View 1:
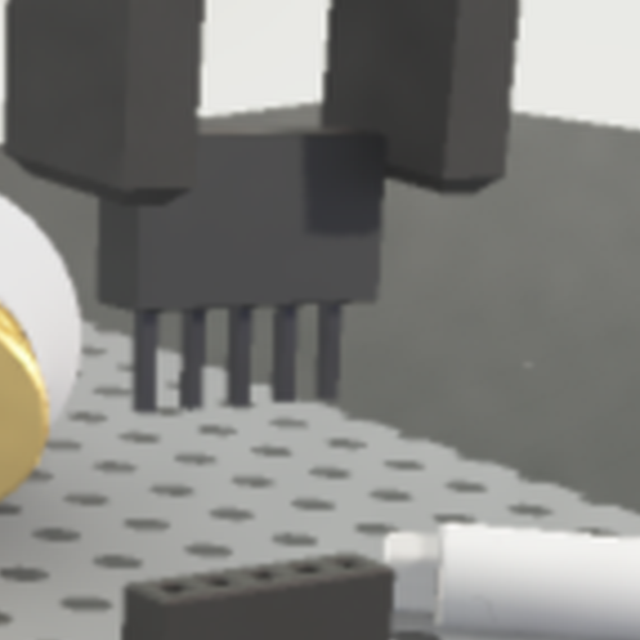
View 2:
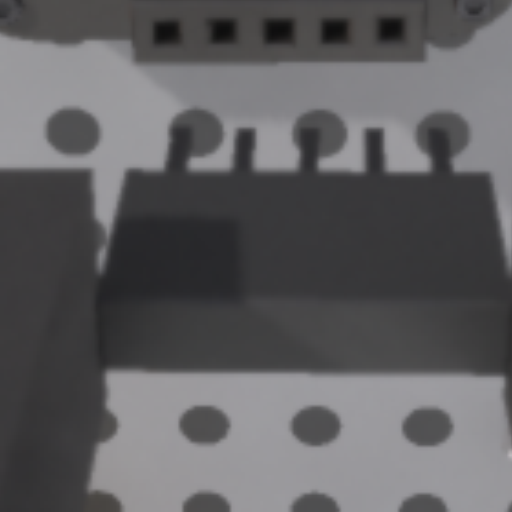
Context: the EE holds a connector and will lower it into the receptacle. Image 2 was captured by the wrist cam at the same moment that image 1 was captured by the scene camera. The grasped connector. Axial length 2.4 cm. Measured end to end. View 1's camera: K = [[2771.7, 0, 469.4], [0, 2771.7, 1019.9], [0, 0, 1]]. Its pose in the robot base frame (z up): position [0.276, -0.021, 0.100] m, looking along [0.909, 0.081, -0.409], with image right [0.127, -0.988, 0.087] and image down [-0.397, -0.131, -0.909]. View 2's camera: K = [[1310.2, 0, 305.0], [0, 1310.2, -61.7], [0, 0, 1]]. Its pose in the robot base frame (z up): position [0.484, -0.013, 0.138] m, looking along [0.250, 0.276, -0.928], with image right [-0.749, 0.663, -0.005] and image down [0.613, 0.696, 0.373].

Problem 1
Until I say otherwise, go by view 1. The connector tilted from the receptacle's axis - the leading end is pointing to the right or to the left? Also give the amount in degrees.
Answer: Right, 1°
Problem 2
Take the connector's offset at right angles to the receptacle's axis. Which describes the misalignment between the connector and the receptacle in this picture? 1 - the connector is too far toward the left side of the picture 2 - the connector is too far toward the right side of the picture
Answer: 1
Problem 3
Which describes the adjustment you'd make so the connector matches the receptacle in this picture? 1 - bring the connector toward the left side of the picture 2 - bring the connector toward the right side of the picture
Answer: 2
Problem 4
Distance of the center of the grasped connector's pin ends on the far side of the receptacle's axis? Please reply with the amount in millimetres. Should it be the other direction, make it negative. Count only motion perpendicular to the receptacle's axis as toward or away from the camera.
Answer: -0.5
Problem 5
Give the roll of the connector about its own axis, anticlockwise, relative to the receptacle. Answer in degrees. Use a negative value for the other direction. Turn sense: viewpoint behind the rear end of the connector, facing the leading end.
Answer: -1
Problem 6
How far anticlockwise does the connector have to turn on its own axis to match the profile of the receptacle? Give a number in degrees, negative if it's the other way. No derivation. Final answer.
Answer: 1
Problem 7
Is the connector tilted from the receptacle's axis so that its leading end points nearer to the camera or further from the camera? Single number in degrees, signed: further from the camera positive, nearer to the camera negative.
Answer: -2
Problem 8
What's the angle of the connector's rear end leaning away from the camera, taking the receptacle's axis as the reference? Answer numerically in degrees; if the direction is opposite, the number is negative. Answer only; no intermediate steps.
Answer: 2
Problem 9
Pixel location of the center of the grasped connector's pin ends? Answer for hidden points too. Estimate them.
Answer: (237, 405)
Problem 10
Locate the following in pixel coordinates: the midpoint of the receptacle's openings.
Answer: (263, 574)
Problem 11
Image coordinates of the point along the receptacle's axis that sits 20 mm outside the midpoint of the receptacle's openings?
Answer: (275, 355)
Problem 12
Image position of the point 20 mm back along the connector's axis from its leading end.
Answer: (245, 172)
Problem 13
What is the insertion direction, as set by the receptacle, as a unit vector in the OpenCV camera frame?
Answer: [-0.09, 0.91, 0.41]
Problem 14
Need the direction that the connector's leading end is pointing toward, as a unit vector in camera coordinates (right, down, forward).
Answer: [-0.07, 0.93, 0.37]
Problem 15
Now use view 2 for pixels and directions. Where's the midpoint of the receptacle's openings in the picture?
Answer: (279, 33)
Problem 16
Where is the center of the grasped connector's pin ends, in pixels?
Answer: (309, 135)
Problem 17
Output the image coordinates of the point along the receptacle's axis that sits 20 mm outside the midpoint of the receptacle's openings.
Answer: (272, 149)
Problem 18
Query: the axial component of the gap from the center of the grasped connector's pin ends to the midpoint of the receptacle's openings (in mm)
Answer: 15.4 mm
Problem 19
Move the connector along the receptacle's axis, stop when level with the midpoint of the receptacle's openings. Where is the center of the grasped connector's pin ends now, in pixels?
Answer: (309, 48)
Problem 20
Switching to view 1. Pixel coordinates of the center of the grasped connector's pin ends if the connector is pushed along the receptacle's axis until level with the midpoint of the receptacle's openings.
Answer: (228, 573)
